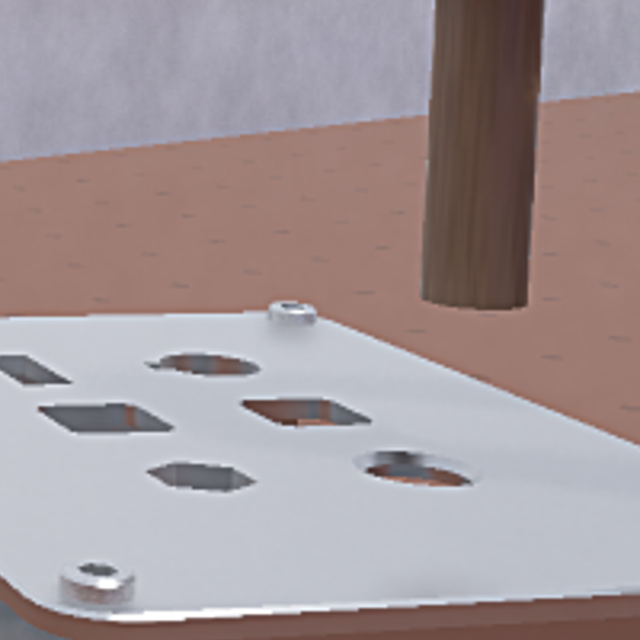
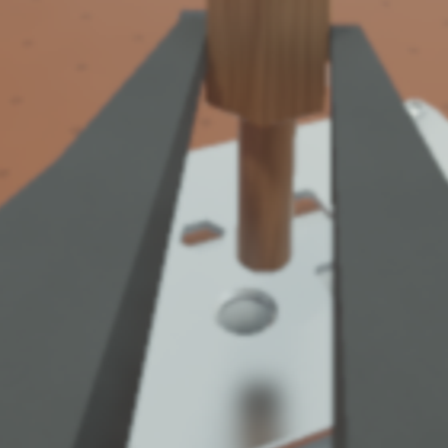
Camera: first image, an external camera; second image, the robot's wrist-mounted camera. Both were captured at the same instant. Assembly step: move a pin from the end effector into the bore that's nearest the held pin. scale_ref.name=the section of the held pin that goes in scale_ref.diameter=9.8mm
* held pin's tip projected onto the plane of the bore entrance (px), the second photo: (261, 328)
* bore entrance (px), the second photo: (245, 310)
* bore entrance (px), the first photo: (418, 468)
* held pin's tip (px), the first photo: (473, 300)
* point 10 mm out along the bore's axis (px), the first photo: (425, 365)
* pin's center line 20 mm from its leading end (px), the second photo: (266, 154)
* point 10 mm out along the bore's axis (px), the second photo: (246, 265)
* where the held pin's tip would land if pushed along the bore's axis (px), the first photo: (461, 463)
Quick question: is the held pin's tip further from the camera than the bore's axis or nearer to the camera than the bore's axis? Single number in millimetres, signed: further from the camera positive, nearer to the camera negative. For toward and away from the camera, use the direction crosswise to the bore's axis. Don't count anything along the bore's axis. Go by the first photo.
4
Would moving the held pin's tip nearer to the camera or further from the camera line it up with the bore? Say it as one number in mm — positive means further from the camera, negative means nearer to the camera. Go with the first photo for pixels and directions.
-4
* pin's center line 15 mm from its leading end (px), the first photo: (481, 143)
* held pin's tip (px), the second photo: (263, 254)
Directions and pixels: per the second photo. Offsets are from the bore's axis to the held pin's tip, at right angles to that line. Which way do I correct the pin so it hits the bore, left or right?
left
